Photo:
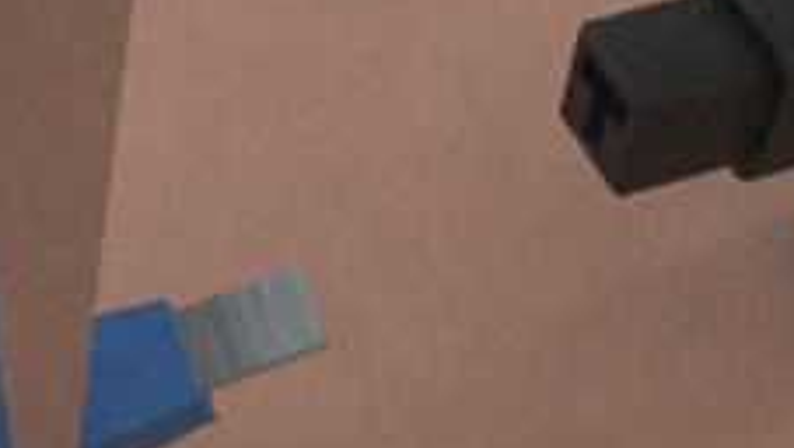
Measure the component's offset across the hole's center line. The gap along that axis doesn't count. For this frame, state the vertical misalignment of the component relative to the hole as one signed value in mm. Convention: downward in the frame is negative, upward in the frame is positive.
-11.7 mm

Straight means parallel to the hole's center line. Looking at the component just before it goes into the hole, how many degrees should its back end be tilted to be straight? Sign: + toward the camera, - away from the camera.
+20.8°

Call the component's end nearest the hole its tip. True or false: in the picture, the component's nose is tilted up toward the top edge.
True
